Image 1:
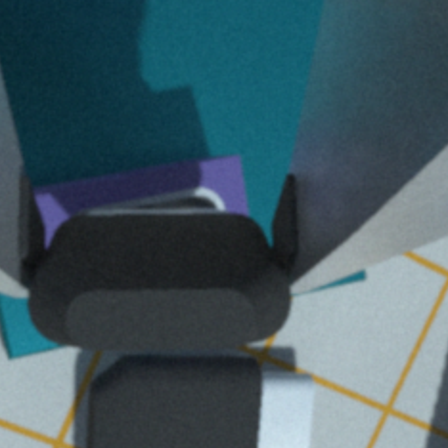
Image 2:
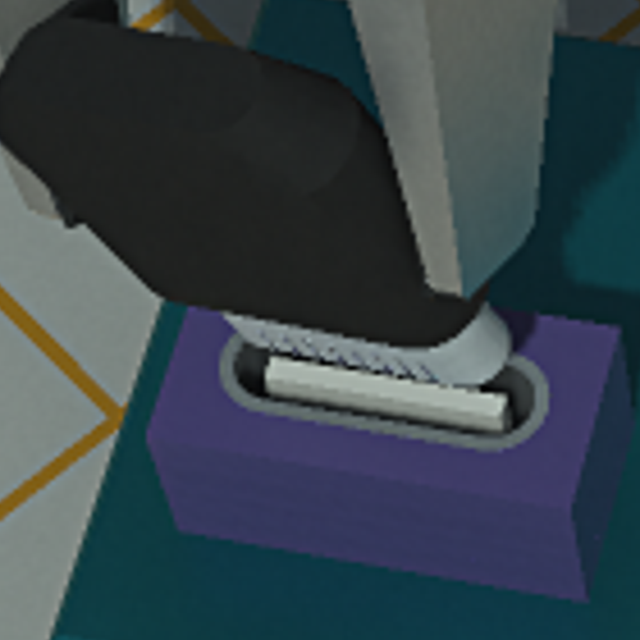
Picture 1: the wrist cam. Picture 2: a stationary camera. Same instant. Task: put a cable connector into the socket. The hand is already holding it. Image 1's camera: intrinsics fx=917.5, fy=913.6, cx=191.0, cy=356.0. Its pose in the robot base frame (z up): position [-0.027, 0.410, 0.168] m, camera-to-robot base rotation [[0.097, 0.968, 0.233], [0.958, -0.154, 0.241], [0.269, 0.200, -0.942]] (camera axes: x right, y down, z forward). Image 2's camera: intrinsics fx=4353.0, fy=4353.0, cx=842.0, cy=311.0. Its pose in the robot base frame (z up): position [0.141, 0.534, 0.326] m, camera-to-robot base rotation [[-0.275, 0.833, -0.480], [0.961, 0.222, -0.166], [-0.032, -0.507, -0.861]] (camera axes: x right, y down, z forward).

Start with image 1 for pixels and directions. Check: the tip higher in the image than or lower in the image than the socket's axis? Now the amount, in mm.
0.0 mm

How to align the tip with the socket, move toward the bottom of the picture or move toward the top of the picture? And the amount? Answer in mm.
0.0 mm

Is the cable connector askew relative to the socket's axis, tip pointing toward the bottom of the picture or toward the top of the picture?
up

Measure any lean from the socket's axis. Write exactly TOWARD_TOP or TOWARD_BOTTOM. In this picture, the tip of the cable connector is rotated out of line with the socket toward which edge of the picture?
TOWARD_TOP

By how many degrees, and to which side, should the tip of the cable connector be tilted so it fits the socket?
13.3° to the left

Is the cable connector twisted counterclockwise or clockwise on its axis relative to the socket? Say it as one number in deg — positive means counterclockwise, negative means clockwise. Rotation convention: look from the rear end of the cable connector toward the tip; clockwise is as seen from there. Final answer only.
-8.2

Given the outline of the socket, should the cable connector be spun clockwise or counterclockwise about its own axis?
counterclockwise

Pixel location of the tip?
(158, 230)

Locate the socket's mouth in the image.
(146, 226)

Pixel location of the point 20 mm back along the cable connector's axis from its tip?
(159, 264)

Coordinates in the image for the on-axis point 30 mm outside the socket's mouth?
(196, 241)

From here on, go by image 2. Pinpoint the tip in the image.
(373, 331)

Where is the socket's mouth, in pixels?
(384, 381)

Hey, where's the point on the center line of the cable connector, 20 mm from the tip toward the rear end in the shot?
(268, 218)

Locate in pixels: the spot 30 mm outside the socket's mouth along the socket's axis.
(334, 184)

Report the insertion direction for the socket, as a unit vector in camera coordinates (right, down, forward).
[0.03, 0.51, 0.86]

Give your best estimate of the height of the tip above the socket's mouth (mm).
8.2 mm

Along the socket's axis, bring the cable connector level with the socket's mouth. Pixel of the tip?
(385, 382)

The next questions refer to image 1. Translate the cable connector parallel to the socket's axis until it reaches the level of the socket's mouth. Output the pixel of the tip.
(147, 226)

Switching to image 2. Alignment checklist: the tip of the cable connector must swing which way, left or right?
left

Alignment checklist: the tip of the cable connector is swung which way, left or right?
right
